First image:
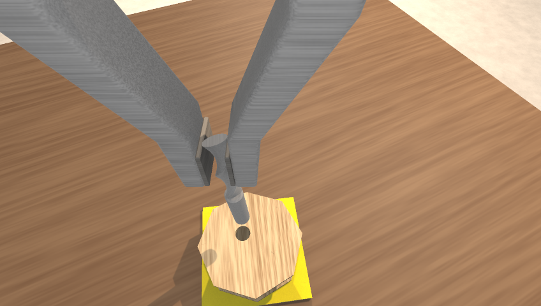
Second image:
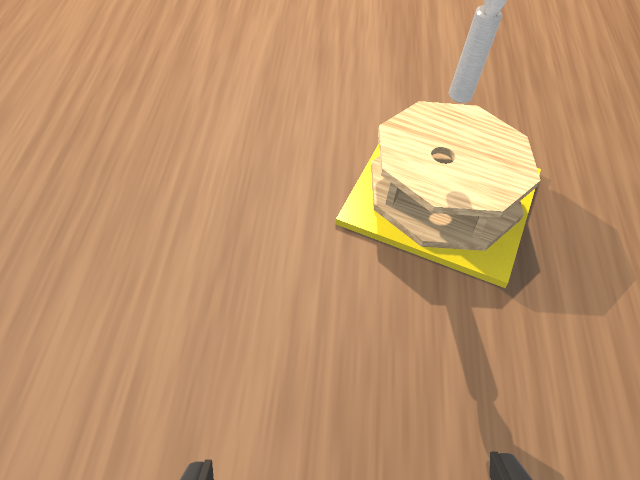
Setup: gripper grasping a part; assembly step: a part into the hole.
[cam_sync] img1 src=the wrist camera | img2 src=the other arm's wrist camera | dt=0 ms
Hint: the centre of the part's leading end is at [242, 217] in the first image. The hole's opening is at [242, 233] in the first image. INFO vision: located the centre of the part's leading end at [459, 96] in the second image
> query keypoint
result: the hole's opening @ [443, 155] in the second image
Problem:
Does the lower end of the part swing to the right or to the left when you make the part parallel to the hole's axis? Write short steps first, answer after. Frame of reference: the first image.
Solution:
Lower end at [242, 217]
50 mm back along its center line: [228, 178]
If it were straight, that would be at [231, 174]
The difference has a component of 3.8 px to the left
At about 2.51 px/mm, that's 3.8 / 2.51 = 1.5 mm
Its top leans asin(1.5 / 50) = 2° that way, so its lower end points to the right
Answer: left

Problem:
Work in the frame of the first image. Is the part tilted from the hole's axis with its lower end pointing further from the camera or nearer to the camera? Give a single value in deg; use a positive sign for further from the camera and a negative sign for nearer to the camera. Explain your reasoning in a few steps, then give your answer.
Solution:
If it were straight, the part would be seen about 21° from end-on
It's seen about 19° from end-on
Its top leans 21 - 19 = 2° nearer to the camera, so its lower end points further from the camera
Answer: 2

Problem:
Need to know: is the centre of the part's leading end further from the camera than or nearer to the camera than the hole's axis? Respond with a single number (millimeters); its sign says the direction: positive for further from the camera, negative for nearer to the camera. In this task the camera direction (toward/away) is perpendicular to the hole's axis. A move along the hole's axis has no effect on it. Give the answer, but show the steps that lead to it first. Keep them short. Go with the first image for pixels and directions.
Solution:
The first image: lower end at [242, 217], hole at [242, 233]
The second image: lower end at [459, 96], hole at [443, 155]
Let g be the gap along the axis, d the offset away from the first image's camera, and s the offset to the right in the first image
s ≈ 2.1 mm
In the first image it looks 8.3 mm out along the axis: 0.3 g + 0.95 d - 0.02 s = 8.3
In the second image it looks 21.6 mm out along the axis: 0.77 g - 0.07 d + 0.64 s = 21.6
Solving: g = 26.3 mm, d = 0.5 mm
Answer: 0.5

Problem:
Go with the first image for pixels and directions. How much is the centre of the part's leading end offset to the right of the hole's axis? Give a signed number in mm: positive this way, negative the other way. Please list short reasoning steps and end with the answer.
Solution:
Lower end at [242, 217], hole at [242, 233]
Gap along the axis ≈ 26.4 mm
Pushed straight in, it lands at [245, 231]
Its miss has a component of 3.4 px to the right
Scale that way ≈ 1.58 px/mm
Offset = 3.4 / 1.58 = 2.2 mm
Answer: 2.2
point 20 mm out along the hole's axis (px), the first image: [239, 223]
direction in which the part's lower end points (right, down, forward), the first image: [0.02, 0.52, 0.85]
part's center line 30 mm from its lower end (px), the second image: [485, 24]
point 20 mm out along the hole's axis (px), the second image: [456, 114]
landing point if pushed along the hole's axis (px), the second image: [442, 151]
